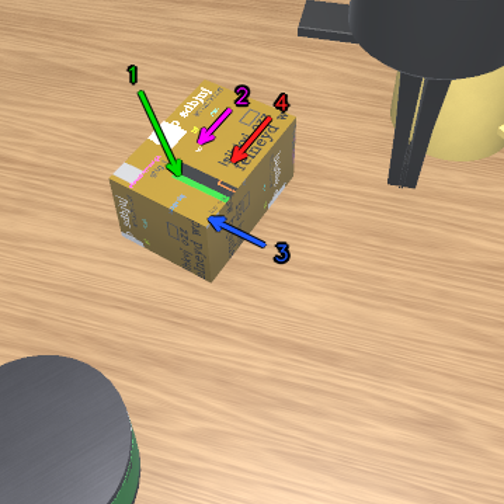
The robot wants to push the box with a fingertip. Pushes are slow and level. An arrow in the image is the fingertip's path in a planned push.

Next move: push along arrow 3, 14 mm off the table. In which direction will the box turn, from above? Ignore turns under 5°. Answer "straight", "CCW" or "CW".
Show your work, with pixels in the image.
The push goes from (263, 245) to (211, 219).
In the image, it goes mostly left.
The center of mass is at (207, 177). Projected to the push's height, it's at (208, 189).
The push's line passes below the center of mass.
Pushing left, below the center of mass, turns it clockwise.
Answer: CW
